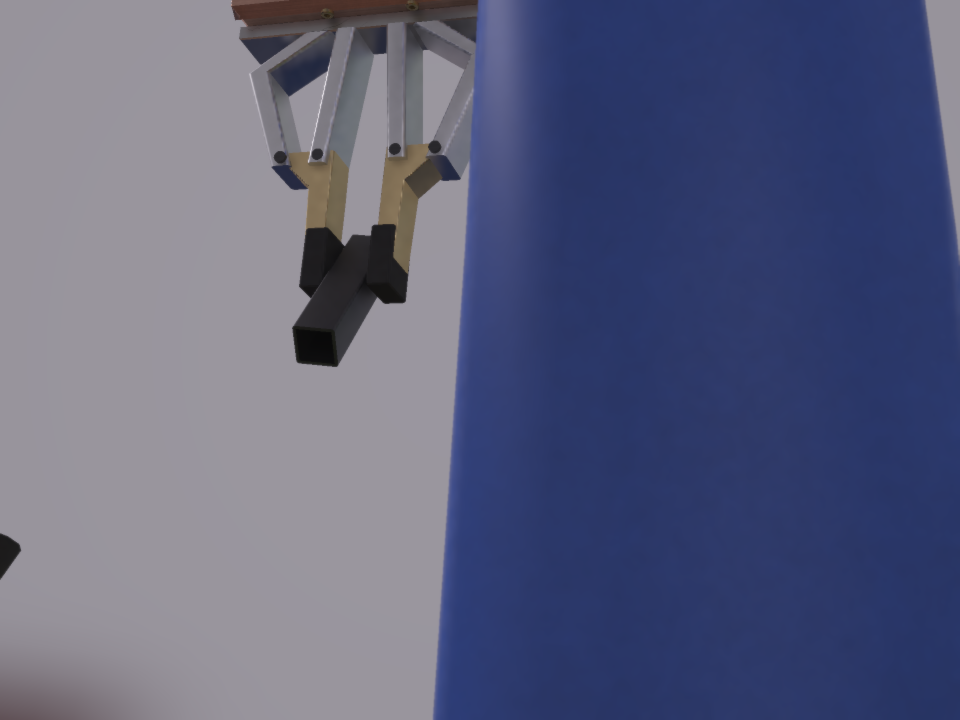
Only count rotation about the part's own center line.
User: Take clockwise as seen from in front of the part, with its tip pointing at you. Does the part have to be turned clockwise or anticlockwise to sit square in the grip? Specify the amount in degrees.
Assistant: anticlockwise, 8°

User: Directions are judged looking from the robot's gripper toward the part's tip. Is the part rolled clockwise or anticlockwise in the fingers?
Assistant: anticlockwise

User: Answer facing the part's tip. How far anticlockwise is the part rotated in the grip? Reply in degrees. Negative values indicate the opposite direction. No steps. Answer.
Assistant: -8
